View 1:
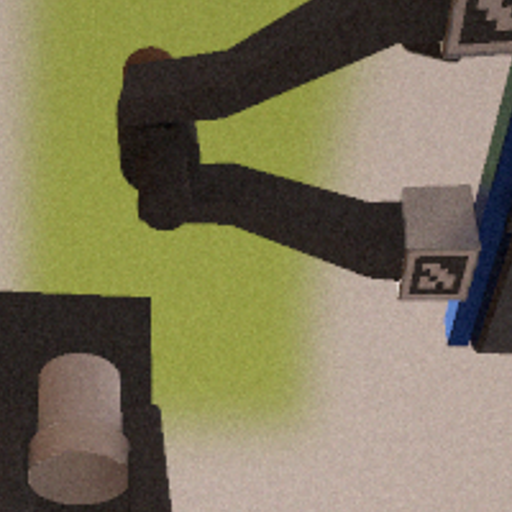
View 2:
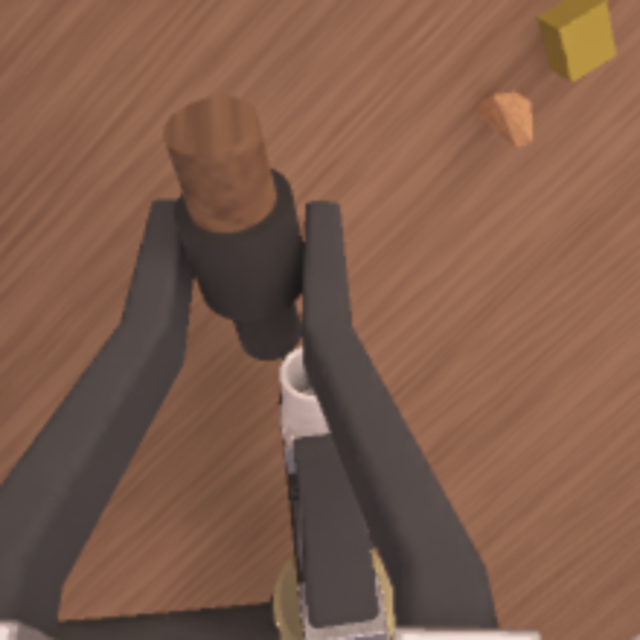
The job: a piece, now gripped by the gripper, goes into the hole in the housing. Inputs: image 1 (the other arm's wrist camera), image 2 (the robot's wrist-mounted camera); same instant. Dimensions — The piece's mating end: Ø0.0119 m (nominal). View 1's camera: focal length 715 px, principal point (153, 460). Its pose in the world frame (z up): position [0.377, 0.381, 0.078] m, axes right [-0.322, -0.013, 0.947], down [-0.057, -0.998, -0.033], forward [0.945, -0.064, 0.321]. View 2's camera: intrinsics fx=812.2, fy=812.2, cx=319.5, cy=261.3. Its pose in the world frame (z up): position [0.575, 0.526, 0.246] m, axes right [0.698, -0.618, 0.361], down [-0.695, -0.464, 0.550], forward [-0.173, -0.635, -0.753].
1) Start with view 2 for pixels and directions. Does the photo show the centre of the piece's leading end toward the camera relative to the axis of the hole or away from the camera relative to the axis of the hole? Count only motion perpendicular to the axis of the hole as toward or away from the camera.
toward
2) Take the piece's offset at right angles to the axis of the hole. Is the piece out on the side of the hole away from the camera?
No
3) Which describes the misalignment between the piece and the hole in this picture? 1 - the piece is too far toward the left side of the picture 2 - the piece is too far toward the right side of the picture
1
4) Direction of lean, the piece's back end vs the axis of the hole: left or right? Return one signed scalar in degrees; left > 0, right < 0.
5
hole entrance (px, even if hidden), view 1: (79, 379)
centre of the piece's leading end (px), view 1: (166, 212)
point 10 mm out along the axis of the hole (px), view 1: (79, 343)
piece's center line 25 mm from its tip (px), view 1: (157, 137)
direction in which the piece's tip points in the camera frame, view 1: [0.08, 0.89, -0.45]
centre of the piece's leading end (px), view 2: (271, 337)
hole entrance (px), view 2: (313, 372)
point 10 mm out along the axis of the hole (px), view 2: (311, 346)
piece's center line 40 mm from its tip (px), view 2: (224, 173)
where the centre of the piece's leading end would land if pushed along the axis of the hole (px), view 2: (287, 450)
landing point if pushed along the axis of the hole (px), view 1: (180, 348)
